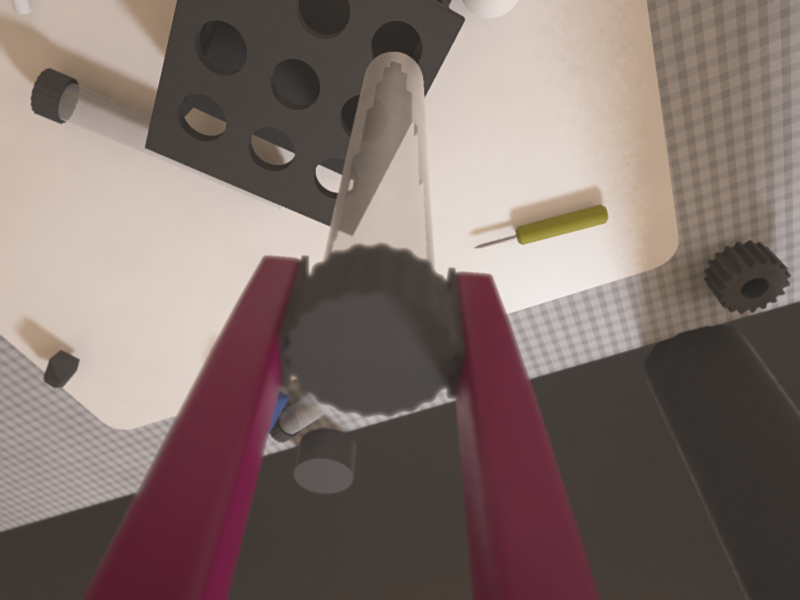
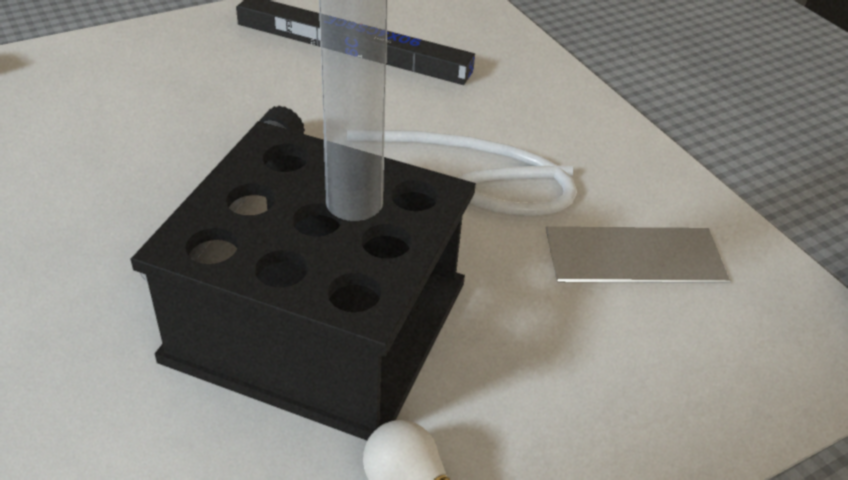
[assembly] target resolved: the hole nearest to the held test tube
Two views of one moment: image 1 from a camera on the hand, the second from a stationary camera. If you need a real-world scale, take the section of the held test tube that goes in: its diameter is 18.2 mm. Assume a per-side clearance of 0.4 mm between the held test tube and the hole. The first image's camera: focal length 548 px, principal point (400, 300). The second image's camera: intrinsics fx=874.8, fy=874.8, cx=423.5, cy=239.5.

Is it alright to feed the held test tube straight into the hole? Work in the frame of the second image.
Yes. It's lined up and straight, so slide it straight in.
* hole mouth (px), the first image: (396, 49)
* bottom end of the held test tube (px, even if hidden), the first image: (393, 82)
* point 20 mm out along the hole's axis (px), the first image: (395, 64)
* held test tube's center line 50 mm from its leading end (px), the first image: (388, 146)
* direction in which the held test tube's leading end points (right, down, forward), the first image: [0.01, -0.62, 0.79]
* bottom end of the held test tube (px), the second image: (354, 203)
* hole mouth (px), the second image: (354, 292)
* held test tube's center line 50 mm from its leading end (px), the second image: (353, 70)
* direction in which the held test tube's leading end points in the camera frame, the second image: [-0.05, 0.73, 0.68]
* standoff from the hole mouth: 41.2 mm
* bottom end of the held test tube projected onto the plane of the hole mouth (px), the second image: (355, 291)
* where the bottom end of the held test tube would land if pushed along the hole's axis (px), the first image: (395, 48)
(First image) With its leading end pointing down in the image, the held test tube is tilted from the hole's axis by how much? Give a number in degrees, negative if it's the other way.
0
